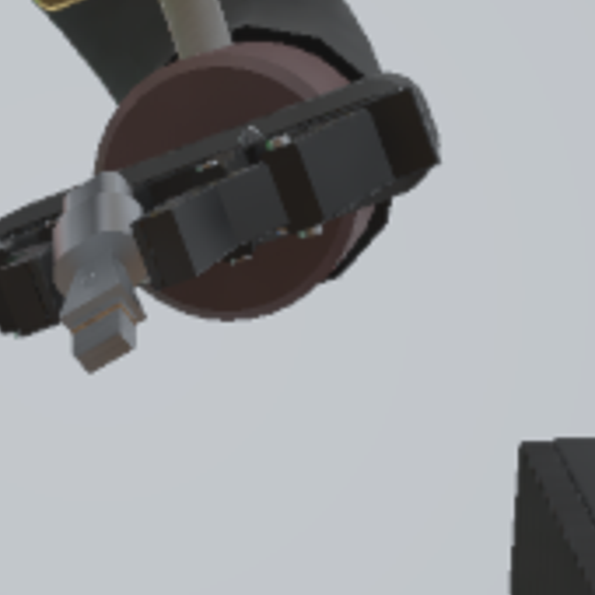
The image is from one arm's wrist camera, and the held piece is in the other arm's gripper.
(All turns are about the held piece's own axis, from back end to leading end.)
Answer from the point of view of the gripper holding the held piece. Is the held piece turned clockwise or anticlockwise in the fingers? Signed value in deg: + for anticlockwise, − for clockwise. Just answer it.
-8
